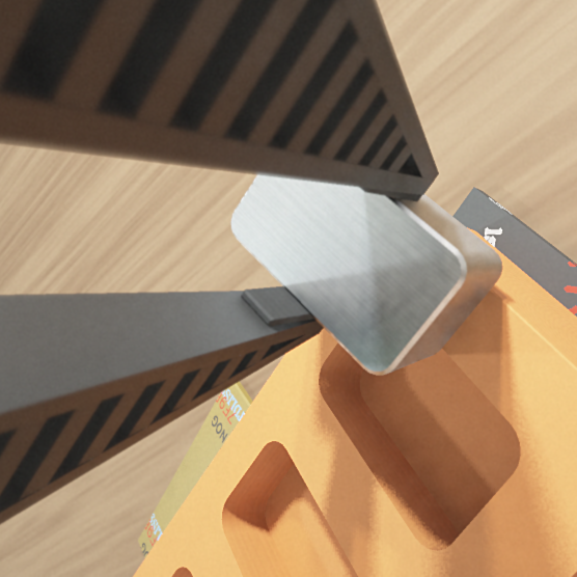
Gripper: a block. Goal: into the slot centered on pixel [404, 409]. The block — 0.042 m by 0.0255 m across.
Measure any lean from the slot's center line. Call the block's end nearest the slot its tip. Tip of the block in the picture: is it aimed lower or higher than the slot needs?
higher
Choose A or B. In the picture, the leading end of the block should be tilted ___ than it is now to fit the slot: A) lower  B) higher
A
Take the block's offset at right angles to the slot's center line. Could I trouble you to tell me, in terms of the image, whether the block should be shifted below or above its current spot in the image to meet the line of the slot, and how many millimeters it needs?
Below, 31.2 mm
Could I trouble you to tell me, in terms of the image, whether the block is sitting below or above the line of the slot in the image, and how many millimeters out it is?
Above, 31.2 mm
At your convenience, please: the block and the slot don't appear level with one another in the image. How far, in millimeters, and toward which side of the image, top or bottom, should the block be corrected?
Toward the bottom, 31.2 mm
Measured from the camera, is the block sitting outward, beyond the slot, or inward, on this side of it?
Outward
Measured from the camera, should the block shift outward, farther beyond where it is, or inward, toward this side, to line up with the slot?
Inward
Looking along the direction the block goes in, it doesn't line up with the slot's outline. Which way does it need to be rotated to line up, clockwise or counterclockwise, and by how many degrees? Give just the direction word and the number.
counterclockwise 2
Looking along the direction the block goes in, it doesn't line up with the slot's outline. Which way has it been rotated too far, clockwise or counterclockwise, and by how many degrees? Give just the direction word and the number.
clockwise 2
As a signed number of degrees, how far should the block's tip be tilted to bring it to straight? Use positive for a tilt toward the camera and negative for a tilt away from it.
+17°
